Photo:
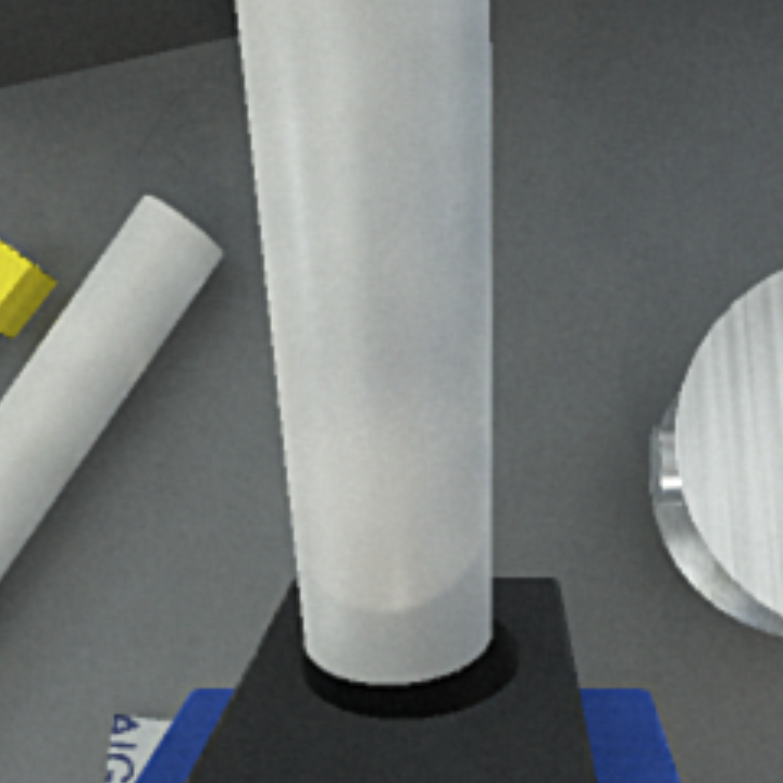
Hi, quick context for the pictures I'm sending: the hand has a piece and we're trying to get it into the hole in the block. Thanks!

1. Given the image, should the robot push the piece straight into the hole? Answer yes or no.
Yes. It's lined up and straight, so push it straight in.
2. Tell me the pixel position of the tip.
(399, 632)
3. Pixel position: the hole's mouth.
(412, 653)
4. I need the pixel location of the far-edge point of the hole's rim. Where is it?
(409, 603)
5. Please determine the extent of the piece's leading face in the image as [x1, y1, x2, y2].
[305, 590, 490, 683]
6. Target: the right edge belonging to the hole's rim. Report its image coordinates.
(519, 646)
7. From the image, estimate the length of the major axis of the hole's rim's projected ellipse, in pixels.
219 px
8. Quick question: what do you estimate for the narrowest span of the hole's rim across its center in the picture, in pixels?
116 px
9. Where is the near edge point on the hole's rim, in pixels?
(416, 719)
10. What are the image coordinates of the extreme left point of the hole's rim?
(301, 660)
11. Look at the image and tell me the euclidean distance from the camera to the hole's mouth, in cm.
7.1 cm
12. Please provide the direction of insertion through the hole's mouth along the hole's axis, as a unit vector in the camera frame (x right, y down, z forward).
[0.00, 0.92, 0.38]
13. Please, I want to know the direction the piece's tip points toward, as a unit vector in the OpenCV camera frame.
[0.00, 0.92, 0.38]
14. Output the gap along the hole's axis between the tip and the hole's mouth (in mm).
2.6 mm
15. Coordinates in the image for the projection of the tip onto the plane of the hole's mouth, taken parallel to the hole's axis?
(400, 657)
